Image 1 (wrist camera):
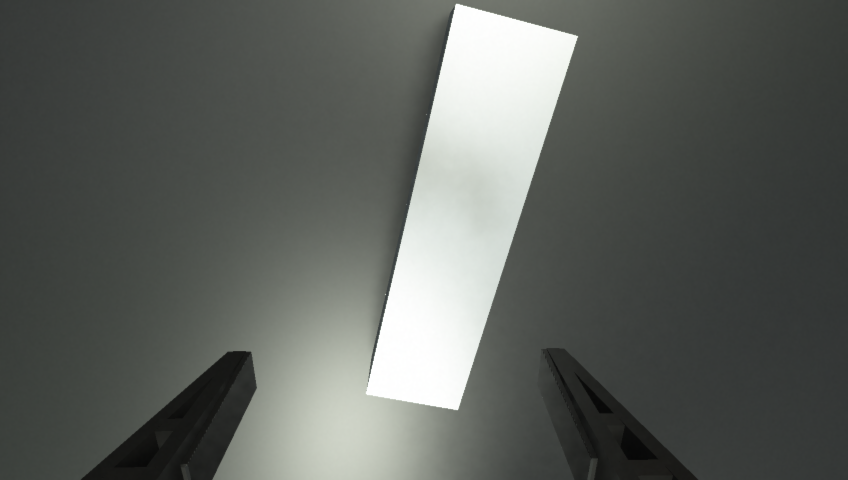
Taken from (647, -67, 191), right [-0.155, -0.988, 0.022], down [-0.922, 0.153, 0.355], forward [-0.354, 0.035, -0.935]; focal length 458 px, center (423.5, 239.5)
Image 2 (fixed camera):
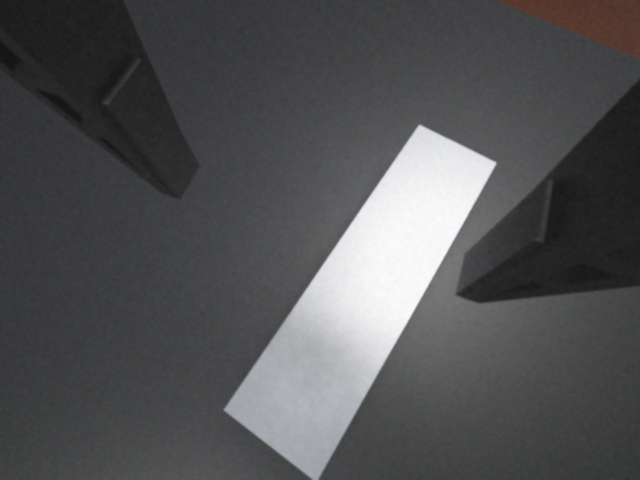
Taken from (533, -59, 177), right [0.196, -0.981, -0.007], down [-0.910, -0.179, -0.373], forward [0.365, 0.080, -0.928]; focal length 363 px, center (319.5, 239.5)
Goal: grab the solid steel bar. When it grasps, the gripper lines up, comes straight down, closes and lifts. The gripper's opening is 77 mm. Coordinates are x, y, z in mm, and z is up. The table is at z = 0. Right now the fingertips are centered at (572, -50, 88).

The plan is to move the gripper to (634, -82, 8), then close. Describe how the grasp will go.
It swings in the fingers, since they grip too far from its center of mass.
